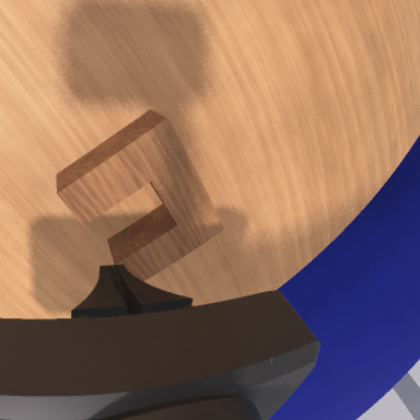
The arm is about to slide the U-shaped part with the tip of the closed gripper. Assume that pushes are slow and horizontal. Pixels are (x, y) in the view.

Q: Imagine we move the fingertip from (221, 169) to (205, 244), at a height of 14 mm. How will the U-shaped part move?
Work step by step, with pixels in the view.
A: In the view, it goes mostly down.
The center of mass is at (149, 198).
The push's line passes right of the center of mass.
Pushing down, right of the center of mass, turns it clockwise.
Answer: It slides, and turns clockwise by about 20° (seen from above).
